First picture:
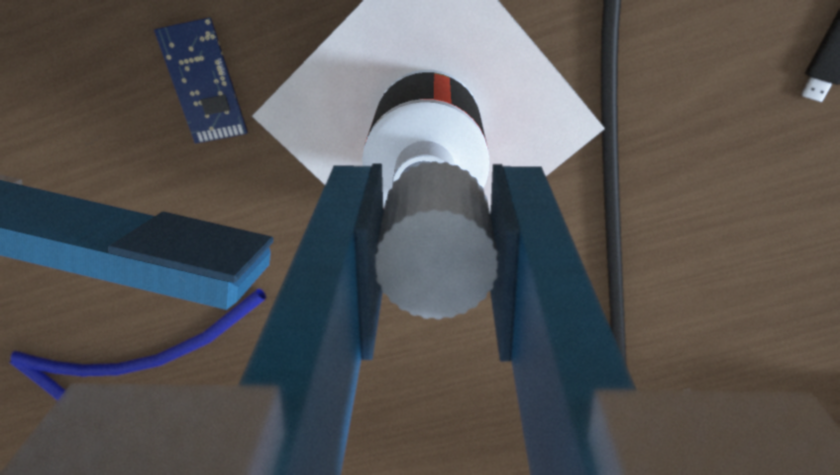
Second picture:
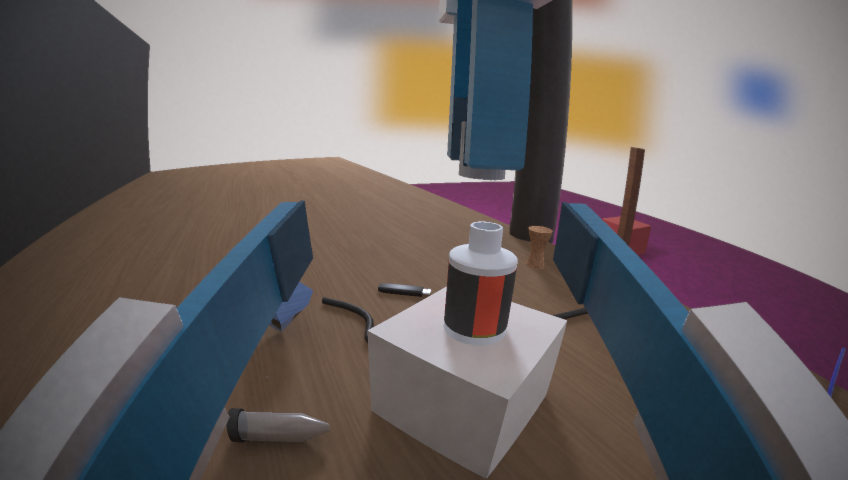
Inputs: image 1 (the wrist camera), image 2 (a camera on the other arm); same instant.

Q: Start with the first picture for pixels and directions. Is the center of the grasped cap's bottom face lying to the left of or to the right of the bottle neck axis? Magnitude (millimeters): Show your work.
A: Leading end at (436, 210), bottle neck at (424, 186)
Gap along the axis ≈ 21.0 mm
Pushed straight on, it lands at (436, 172)
Its miss has a component of 12.0 px to the right
Scale that way ≈ 4.55 px/mm
Offset = 12.0 / 4.55 = 2.6 mm
=> Right, 2.6 mm

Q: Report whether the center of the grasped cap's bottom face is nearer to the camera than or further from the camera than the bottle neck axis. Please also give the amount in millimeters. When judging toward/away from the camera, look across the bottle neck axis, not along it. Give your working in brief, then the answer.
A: The first picture: leading end at (436, 210), bottle neck at (424, 186)
The second picture: leading end at (481, 176), bottle neck at (486, 225)
Let g be the gap along the axis, d the offset away from the first picture's camera, and s the offset to the right in the first picture
s ≈ 2.6 mm
In the first picture it looks 4.4 mm out along the axis: 0.36 g + 0.93 d - 0.02 s = 4.4
In the second picture it looks 20.6 mm out along the axis: 0.96 g + 0.09 d + 0.25 s = 20.6
Solving: g = 21.1 mm, d = -3.4 mm
=> Nearer, 3.4 mm
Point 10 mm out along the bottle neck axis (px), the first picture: (423, 203)
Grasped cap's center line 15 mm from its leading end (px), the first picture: (436, 245)
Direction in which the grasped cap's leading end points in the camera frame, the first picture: [0.03, -0.44, 0.90]
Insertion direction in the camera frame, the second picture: [-0.05, 0.95, 0.32]
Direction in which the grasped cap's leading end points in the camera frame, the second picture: [-0.05, 0.95, 0.32]
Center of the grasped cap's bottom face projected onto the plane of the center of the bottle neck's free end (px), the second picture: (477, 224)
